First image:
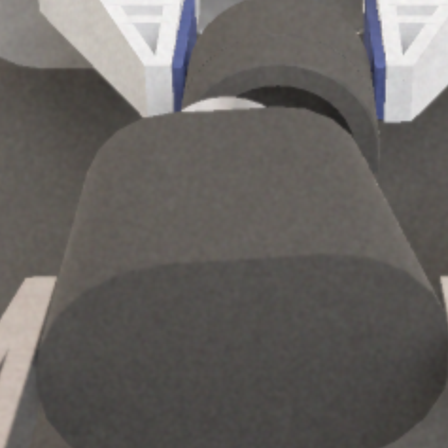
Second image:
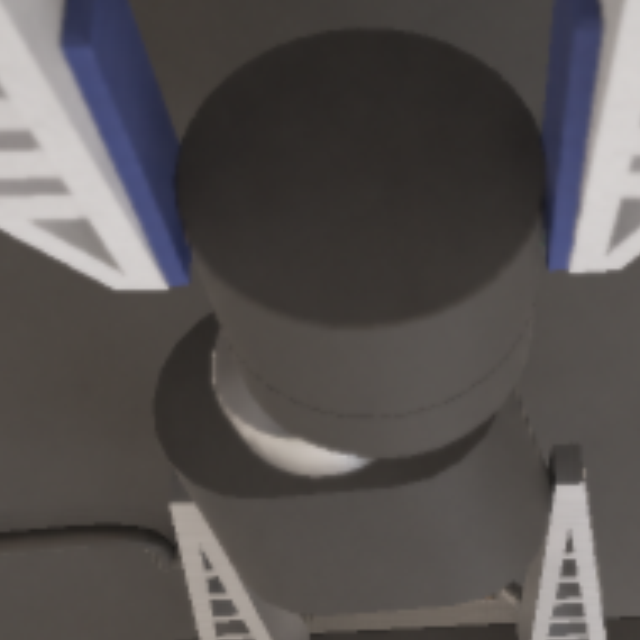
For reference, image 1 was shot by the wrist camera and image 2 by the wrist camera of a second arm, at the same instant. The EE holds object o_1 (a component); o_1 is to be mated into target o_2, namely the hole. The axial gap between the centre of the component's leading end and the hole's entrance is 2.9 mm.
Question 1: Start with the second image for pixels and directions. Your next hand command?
Tilt the component's back end 6° to the left, pivoting on its tip. Move the component 7.7 mm to the right. Then guide it straight in.
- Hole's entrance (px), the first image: (278, 154)
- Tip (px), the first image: (224, 158)
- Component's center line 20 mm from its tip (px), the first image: (233, 240)
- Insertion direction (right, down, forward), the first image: [0.00, -0.44, 0.90]
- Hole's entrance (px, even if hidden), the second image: (382, 324)
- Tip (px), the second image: (309, 350)
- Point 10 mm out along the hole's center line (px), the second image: (389, 372)
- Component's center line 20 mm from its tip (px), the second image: (350, 433)
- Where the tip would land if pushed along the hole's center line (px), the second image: (305, 335)
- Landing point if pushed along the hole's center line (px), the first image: (225, 148)
